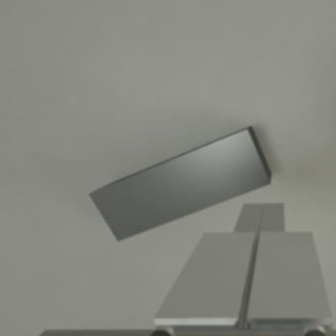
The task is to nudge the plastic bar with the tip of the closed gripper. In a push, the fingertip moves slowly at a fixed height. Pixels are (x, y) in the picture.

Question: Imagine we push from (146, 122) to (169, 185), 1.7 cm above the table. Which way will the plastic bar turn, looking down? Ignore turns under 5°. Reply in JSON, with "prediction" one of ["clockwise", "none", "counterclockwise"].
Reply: {"prediction": "counterclockwise"}
